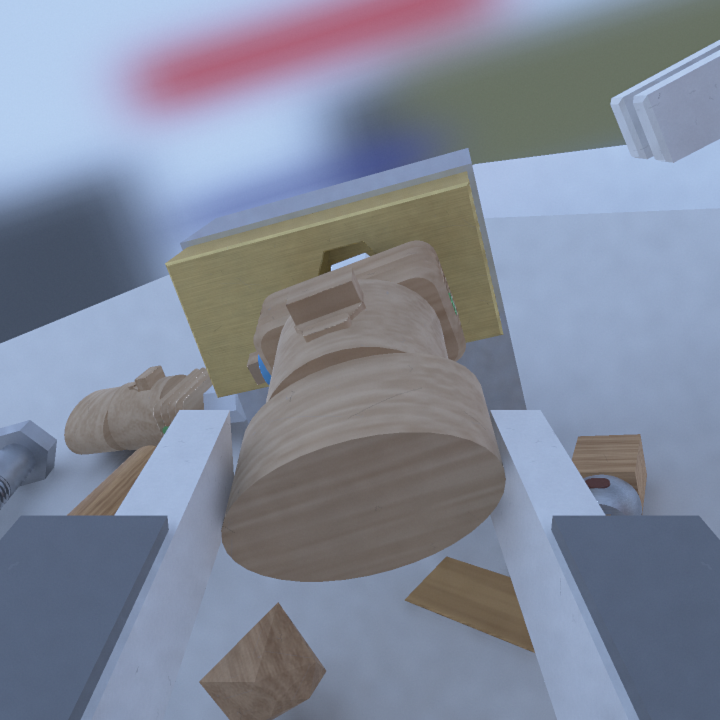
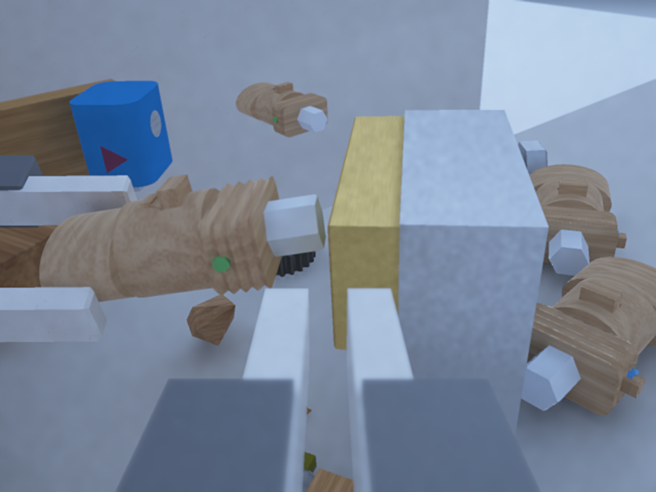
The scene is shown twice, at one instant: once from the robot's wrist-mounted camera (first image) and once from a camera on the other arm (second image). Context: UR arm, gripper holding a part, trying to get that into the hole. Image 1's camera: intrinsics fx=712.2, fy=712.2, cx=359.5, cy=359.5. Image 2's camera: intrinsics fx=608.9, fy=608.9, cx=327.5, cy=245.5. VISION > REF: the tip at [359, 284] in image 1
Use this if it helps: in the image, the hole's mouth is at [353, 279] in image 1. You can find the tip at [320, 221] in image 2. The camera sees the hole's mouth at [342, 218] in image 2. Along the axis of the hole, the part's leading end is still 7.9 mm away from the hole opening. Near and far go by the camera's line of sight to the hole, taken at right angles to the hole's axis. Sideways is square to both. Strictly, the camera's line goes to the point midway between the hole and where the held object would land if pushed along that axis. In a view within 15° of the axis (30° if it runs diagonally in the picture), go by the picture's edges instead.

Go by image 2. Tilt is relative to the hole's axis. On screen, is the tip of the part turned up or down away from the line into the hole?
up
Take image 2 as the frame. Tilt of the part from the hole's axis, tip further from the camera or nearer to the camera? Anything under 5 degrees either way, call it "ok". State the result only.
ok
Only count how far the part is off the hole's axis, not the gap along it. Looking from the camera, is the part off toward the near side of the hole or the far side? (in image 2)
Near side
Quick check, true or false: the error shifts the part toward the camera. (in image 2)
True
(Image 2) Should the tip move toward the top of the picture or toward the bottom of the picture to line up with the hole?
Up
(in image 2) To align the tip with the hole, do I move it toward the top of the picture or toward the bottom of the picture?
Up
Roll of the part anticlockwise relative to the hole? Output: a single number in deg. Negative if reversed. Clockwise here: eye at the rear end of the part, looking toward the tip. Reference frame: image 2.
5
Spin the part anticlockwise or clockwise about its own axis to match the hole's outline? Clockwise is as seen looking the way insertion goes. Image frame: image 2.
Clockwise
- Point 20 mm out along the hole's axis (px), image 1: [344, 300]
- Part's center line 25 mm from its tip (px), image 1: [359, 323]
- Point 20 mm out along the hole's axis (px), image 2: [289, 217]
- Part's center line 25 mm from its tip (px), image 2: [254, 231]
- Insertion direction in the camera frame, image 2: [0.99, 0.02, -0.13]
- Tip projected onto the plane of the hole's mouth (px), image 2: [341, 222]
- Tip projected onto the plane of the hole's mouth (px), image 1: [362, 276]
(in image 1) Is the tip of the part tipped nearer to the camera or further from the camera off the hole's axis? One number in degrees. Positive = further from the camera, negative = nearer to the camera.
-4
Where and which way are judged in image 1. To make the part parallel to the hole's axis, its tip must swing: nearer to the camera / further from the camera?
Further
